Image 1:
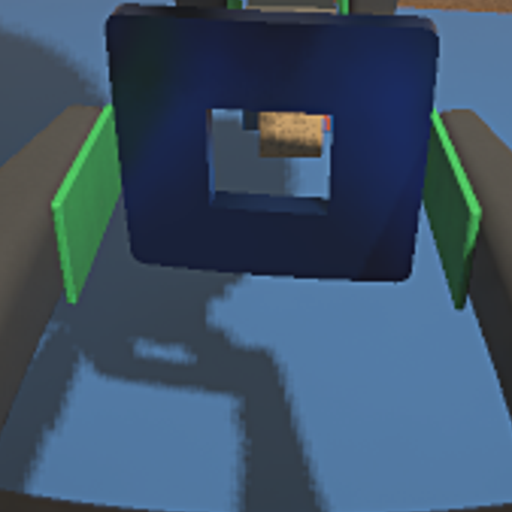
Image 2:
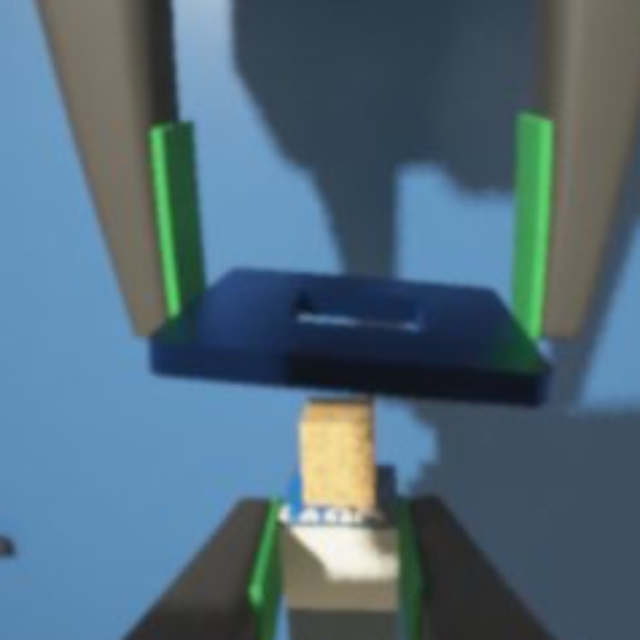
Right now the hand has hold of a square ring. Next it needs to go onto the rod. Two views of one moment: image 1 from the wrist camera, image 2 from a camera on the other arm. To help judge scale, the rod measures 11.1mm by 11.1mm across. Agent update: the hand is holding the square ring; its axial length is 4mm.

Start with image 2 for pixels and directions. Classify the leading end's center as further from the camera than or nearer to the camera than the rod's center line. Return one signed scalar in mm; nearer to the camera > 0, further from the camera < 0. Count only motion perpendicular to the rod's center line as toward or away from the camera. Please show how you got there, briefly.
Image 2: leading end at (355, 336), rod at (339, 409)
Image 1: leading end at (271, 148), rod at (290, 131)
Let g be the gap along the axis, d the offset away from image 2's camera, and s the offset to the right in image 2
s ≈ 2.7 mm
In image 2 it looks 10.5 mm out along the axis: 0.92 g + 0.38 d - 0.01 s = 10.5
In image 1 it looks 2.6 mm out along the axis: 0.54 g + 0.84 d + 0.04 s = 2.6
Solving: g = 13.9 mm, d = -6.0 mm
Answer: 6.0
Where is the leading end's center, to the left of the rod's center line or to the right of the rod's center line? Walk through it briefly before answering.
Leading end at (355, 336), rod at (339, 409)
Gap along the axis ≈ 13.9 mm
Pushed straight on, it lands at (356, 424)
Its miss has a component of 17.3 px to the right
Scale that way ≈ 6.43 px/mm
Offset = 17.3 / 6.43 = 2.7 mm
Answer: right
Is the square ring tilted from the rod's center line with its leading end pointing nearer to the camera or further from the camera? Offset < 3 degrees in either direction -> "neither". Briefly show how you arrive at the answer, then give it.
If it were straight, the square ring would be seen about 74° from end-on
It's seen about 74° from end-on
Its rear end leans 74 - 74 = 0°
Answer: neither
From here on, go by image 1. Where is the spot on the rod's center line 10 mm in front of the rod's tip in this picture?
(291, 164)
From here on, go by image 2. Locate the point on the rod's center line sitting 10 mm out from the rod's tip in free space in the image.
(337, 350)
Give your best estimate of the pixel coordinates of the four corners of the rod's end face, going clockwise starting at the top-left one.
(308, 397), (374, 397), (373, 424), (300, 423)
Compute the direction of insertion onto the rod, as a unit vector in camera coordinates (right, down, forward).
[0.02, 0.96, 0.29]
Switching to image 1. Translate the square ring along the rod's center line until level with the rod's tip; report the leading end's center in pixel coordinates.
(273, 103)
